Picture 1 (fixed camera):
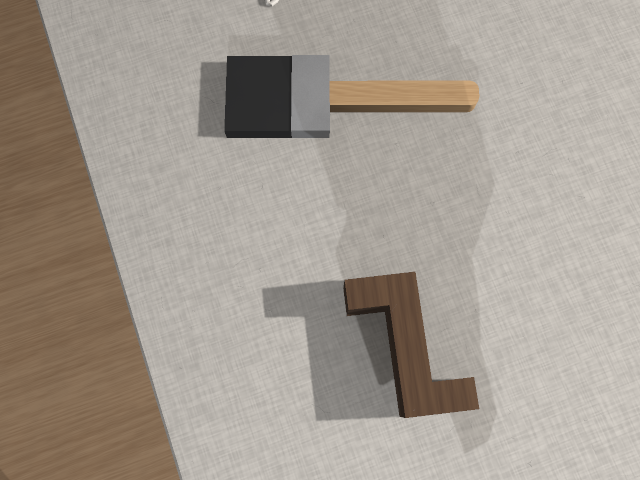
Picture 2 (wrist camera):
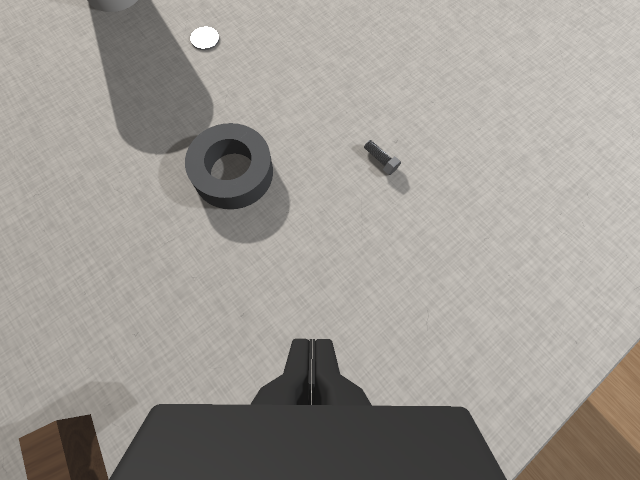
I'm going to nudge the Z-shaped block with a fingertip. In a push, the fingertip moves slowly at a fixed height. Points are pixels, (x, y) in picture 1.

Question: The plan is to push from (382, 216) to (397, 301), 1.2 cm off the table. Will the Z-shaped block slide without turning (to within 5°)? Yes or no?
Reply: Yes
